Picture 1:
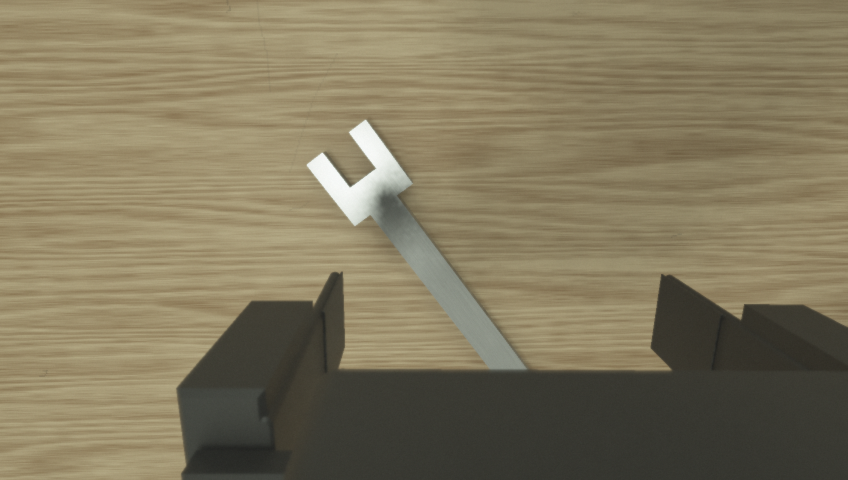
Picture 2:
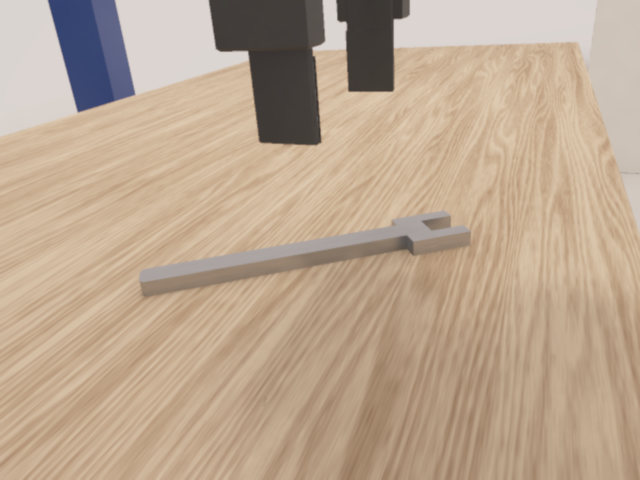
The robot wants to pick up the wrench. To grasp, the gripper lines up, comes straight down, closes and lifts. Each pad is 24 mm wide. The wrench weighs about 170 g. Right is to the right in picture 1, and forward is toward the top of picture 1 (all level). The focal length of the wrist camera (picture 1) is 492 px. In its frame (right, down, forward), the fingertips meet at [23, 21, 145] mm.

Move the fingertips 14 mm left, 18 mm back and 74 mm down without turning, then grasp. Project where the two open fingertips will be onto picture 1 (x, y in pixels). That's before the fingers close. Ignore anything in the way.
[338, 281] and [542, 283]

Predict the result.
It's held firmly, and lifts cleanly.

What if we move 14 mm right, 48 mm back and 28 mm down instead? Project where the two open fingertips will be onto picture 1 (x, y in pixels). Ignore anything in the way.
[398, 400] and [643, 401]

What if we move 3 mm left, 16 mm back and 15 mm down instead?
[343, 334] and [619, 336]

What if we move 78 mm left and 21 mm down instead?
[119, 285] and [396, 287]

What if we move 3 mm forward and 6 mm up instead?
[340, 307] and [666, 310]

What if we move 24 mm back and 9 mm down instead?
[351, 367] and [634, 368]

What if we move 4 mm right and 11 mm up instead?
[352, 324] and [687, 327]

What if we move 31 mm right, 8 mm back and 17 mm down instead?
[447, 310] and [721, 312]

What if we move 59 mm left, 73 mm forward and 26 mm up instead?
[20, 28] and [472, 36]
